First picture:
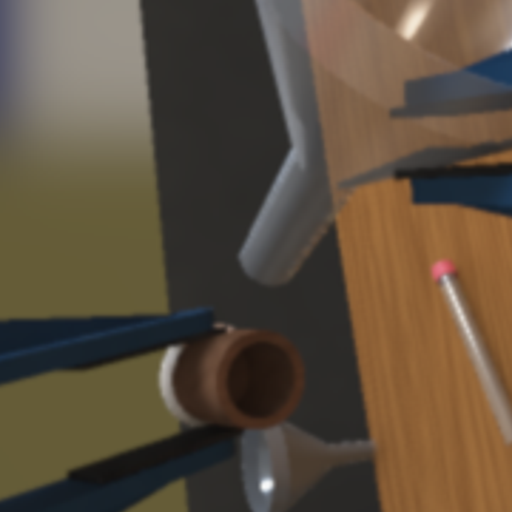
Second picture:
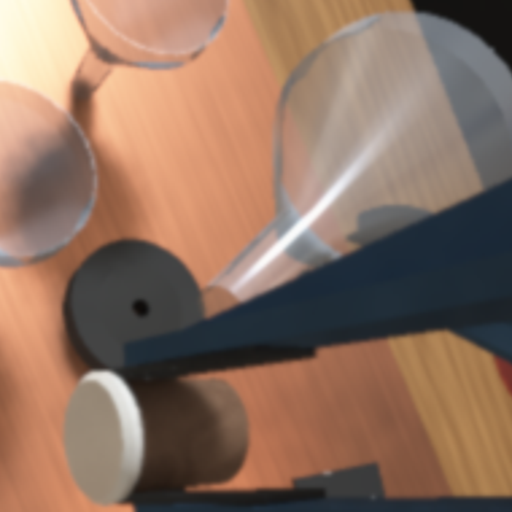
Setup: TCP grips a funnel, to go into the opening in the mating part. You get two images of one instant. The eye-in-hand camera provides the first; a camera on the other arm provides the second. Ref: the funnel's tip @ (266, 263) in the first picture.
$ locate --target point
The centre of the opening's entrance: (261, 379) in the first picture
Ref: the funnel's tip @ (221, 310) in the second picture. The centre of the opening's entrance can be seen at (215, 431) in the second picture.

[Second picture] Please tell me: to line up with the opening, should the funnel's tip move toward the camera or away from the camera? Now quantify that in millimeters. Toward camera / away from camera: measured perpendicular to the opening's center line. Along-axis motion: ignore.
4.7 mm toward

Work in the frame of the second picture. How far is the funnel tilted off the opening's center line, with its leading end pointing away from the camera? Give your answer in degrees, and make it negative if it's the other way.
-10

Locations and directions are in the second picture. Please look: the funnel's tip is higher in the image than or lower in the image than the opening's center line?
higher

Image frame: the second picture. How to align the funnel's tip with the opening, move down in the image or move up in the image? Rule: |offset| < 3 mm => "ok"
down

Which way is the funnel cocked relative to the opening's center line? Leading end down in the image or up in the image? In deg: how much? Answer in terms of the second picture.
32° down

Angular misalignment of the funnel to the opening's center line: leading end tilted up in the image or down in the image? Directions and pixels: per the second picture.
down
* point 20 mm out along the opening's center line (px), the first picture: (312, 383)
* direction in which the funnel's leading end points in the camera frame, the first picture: [-0.47, 0.66, 0.58]
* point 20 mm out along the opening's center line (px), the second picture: (298, 425)
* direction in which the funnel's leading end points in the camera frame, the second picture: [-0.61, 0.58, -0.54]
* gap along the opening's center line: 5.6 mm
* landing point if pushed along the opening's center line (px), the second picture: (197, 310)
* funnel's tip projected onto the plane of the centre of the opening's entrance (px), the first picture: (253, 265)
